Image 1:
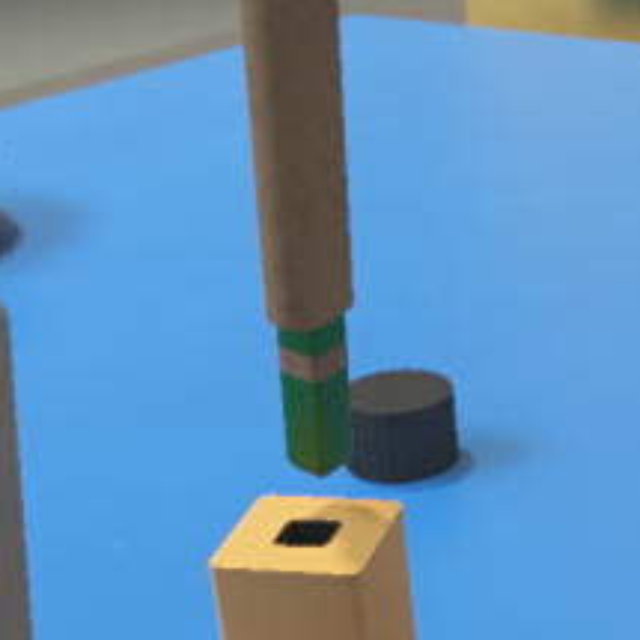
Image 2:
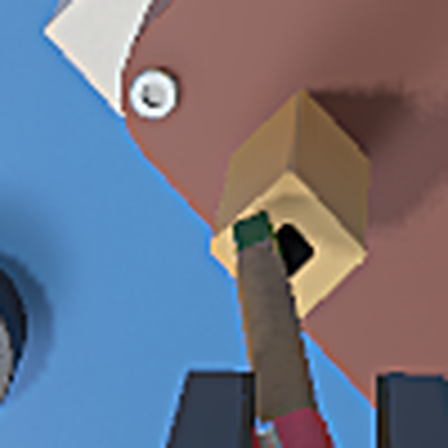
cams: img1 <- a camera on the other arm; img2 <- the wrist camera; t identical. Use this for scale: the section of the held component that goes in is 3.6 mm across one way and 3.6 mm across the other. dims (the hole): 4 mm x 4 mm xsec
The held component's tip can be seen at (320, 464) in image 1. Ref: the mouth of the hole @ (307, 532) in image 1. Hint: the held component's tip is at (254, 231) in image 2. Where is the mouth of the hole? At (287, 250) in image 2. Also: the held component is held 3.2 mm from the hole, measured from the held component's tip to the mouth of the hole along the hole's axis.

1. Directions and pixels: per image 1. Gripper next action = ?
Swing the held component's back end 3° left and 7° away from the camera, pivoting on its tip. Roll it 22° counterclockwise, as seen from its back end. Move the held component 1.5 mm left and 3.8 mm towards the camera. Then push it straight in.
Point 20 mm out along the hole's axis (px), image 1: (268, 247)
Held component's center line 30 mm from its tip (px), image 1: (290, 29)
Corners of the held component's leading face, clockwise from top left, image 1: (291, 466), (318, 449), (349, 461), (322, 479)
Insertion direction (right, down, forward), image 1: [0.08, 0.88, 0.47]
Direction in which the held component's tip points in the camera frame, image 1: [0.01, 0.82, 0.58]
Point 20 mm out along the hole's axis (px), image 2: (274, 341)
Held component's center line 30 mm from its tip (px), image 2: (281, 376)
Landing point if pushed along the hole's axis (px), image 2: (256, 218)
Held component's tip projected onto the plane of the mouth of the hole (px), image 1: (326, 505)
